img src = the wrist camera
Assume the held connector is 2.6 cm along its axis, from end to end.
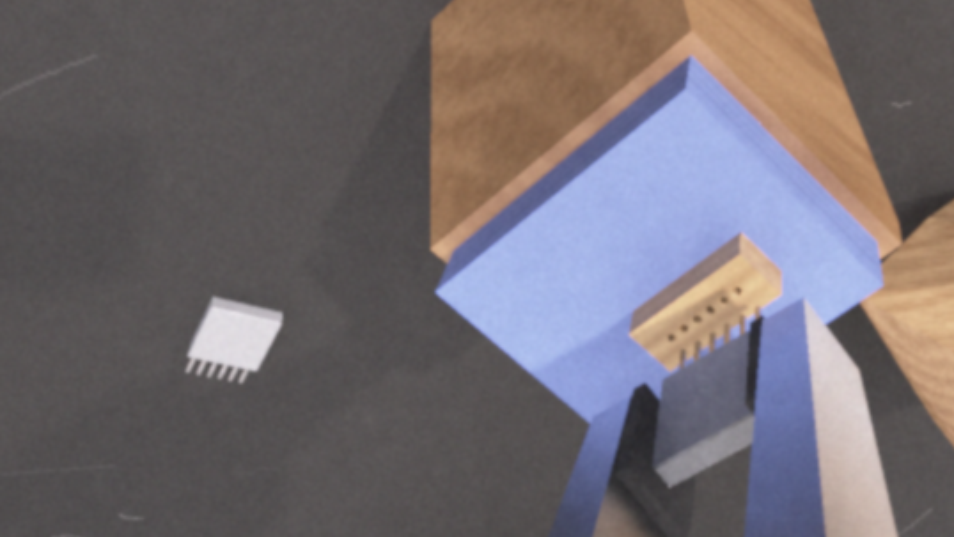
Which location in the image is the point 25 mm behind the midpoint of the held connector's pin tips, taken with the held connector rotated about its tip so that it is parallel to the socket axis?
(711, 457)
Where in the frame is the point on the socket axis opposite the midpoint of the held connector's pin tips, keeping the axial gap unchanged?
(702, 328)
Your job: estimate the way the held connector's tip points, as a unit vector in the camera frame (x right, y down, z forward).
[0.07, -0.39, 0.92]
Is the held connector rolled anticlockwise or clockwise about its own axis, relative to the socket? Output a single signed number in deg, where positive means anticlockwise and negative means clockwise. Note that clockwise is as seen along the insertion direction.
-7
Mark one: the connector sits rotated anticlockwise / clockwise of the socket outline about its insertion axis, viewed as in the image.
clockwise
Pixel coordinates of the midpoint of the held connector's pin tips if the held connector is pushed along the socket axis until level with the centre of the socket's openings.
(721, 316)
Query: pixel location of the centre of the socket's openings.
(703, 315)
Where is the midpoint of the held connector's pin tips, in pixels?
(720, 330)
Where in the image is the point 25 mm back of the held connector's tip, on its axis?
(715, 443)
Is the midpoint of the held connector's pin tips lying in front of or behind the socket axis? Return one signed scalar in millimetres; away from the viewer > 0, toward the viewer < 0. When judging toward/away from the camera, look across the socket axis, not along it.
0
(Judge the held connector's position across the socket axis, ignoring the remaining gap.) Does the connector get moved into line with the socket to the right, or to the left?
left
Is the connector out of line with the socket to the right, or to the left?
right
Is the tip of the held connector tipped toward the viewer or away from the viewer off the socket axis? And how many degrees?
away, 5°
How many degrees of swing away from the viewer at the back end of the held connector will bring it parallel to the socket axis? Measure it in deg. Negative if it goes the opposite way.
5
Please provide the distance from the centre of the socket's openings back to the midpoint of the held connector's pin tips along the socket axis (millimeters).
3 mm
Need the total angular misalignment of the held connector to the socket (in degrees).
5°
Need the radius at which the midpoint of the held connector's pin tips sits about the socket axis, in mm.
2 mm
